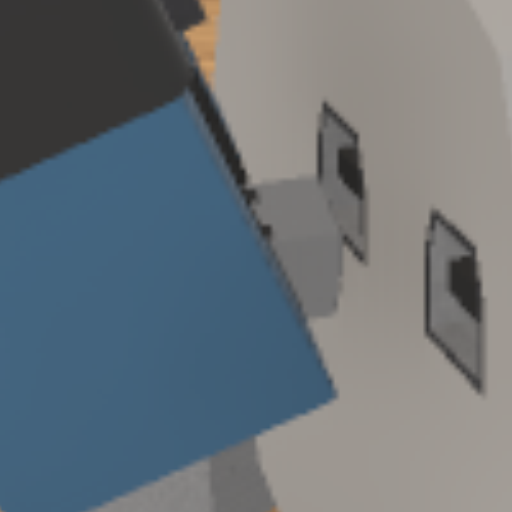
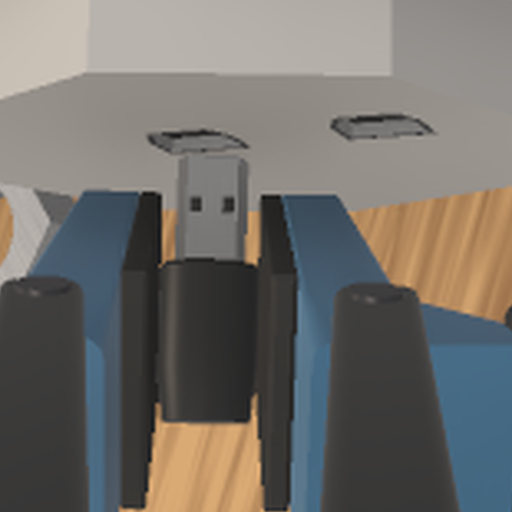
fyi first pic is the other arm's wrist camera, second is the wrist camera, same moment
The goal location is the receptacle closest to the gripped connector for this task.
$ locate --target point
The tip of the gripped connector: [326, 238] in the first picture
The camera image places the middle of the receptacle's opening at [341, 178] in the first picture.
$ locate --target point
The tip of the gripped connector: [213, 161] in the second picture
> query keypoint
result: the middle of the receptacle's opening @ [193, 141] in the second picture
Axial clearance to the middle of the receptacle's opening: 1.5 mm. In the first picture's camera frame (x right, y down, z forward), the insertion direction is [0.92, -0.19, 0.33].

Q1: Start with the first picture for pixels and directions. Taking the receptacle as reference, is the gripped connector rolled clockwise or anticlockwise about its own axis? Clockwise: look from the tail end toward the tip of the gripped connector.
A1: clockwise
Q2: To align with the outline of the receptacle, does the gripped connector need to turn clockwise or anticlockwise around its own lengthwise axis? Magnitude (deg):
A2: 24° anticlockwise
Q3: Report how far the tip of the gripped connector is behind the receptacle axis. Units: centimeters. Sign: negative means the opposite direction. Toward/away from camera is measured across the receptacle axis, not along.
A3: +0.10
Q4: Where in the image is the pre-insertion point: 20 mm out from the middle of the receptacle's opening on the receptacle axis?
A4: [62, 222]
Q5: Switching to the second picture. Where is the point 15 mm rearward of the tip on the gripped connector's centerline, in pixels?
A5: [209, 292]
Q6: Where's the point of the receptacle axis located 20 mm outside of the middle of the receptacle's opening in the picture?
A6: [189, 319]
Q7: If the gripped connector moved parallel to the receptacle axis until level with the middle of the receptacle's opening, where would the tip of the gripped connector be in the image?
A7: [213, 148]
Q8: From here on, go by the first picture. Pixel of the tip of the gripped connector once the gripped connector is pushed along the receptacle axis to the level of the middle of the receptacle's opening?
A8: [345, 235]
